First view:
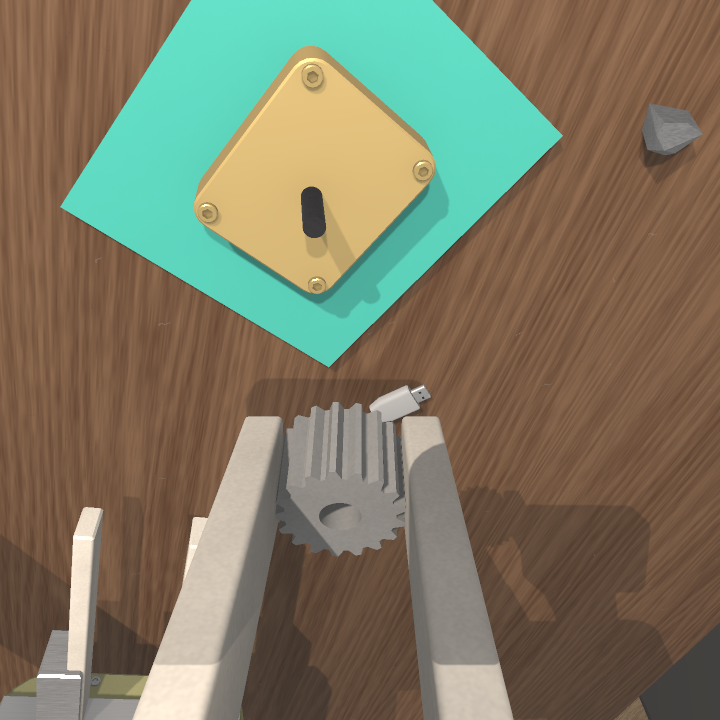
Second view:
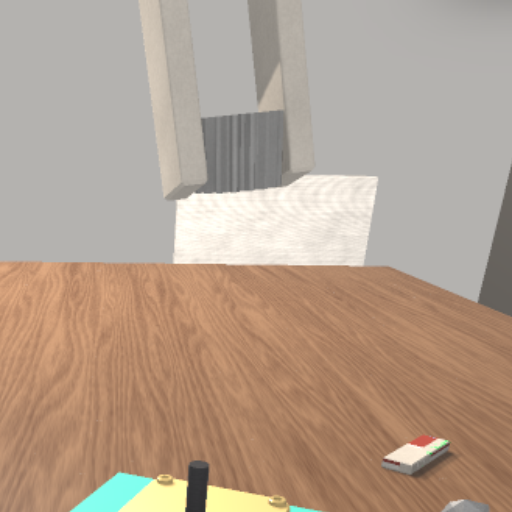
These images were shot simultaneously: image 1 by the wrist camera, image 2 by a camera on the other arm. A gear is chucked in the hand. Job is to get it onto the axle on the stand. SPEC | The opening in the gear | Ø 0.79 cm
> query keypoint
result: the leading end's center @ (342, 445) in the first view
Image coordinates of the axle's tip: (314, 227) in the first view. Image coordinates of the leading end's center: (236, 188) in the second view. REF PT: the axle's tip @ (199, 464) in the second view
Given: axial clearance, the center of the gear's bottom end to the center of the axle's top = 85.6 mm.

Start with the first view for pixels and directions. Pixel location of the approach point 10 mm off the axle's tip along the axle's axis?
(315, 243)

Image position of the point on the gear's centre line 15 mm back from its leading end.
(340, 503)

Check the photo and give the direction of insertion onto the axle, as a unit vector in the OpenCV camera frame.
[-0.10, -0.61, 0.78]

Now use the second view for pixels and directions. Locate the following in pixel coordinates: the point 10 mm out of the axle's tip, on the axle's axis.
(201, 436)

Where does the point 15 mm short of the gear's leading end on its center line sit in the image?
(237, 127)

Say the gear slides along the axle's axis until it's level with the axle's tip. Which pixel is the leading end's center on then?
(211, 470)

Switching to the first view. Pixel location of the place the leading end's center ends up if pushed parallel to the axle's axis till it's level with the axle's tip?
(321, 246)

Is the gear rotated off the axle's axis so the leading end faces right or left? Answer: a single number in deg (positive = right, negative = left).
6

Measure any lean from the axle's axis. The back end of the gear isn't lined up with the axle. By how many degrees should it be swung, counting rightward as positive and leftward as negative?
+6°

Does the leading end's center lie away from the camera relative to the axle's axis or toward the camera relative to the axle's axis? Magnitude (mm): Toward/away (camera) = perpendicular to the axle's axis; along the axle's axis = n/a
Away, 6.6 mm

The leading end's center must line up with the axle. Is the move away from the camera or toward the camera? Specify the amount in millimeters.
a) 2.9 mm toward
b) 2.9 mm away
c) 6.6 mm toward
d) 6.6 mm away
c

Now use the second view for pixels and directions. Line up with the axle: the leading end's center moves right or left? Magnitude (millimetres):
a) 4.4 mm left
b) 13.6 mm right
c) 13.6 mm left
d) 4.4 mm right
a

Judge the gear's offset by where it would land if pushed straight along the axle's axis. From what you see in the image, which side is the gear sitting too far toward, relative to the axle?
The right
